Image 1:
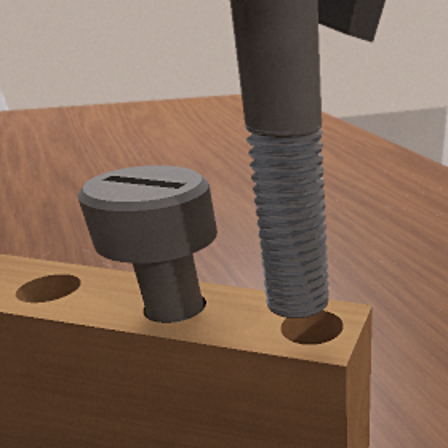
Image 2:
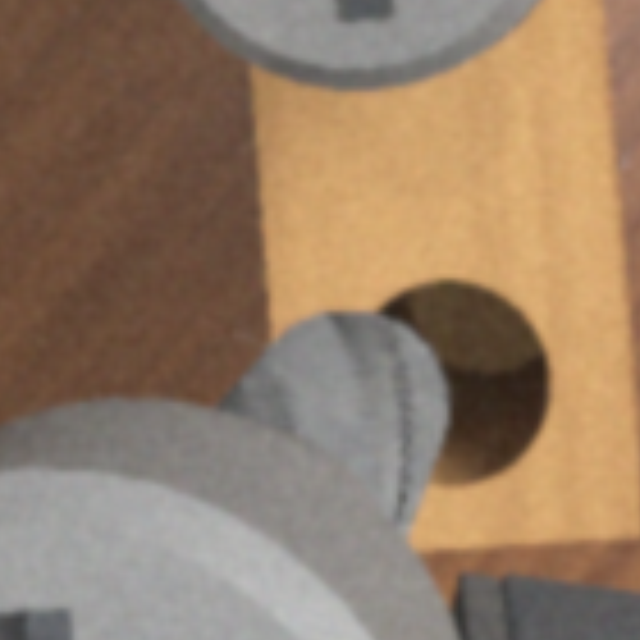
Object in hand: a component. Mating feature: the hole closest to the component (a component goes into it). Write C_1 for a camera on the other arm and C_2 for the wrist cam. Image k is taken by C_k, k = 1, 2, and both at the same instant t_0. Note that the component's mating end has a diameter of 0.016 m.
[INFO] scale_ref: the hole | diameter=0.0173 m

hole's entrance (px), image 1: [312, 326]
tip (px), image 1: [298, 303]
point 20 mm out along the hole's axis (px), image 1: [308, 261]
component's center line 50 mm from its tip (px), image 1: [281, 85]
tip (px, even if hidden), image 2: [350, 407]
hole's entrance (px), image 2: [449, 383]
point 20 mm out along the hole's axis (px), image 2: [426, 435]
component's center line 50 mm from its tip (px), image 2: [230, 596]
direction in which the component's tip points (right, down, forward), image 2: [0.08, 0.05, 1.00]
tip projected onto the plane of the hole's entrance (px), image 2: [368, 378]
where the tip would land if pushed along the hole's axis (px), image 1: [301, 339]
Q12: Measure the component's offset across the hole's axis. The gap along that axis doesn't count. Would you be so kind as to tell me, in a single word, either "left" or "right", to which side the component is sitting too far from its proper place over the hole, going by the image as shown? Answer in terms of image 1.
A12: left
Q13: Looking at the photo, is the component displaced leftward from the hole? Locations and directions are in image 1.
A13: Yes
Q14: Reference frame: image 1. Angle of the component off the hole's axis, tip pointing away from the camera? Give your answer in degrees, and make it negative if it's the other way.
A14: 0
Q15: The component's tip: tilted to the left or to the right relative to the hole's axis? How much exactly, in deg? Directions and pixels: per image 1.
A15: 0°
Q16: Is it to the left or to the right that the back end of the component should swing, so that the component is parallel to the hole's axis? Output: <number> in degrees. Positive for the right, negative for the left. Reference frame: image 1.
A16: 0
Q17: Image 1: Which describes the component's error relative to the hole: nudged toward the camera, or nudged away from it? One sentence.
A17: It's nudged toward the camera.
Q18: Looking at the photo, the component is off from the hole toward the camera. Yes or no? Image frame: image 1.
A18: Yes
